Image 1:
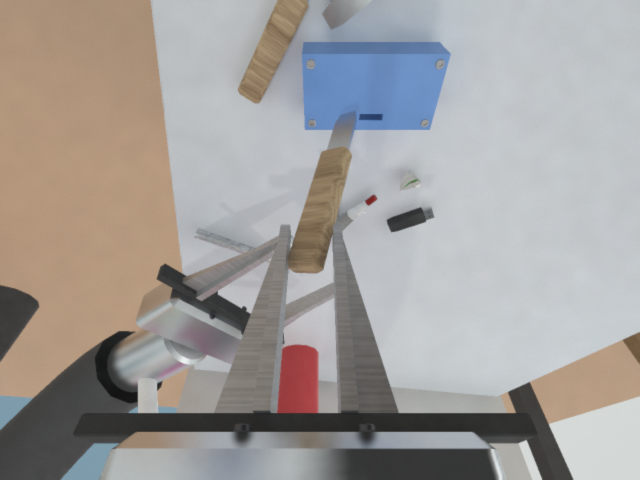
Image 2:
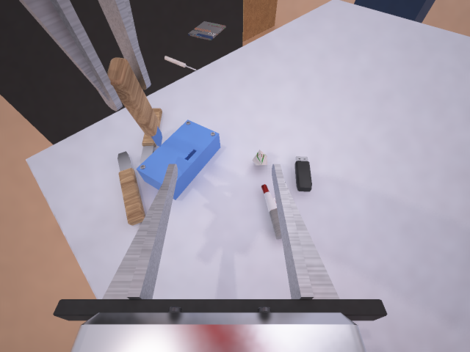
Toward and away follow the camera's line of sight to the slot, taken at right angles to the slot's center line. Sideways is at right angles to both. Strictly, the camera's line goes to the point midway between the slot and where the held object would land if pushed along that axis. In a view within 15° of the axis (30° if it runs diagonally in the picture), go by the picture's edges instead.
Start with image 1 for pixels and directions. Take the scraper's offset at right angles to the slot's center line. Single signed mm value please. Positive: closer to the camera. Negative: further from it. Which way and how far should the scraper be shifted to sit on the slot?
-21

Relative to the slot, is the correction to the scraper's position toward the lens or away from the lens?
Away from the lens

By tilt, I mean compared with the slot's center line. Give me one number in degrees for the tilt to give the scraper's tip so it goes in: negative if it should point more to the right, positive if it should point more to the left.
+17.5°

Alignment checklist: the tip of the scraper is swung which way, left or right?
right

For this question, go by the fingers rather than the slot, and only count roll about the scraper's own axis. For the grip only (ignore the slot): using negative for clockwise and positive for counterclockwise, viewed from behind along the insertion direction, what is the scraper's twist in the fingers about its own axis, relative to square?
28.9°

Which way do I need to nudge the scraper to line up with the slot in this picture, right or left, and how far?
Right, 14 mm

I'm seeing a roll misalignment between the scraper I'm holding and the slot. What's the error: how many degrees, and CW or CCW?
27.0° CCW

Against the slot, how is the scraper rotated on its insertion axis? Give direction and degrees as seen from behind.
Anticlockwise 27.0°

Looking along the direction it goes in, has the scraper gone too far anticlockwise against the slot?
Yes

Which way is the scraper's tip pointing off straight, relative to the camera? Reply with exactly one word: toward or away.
toward
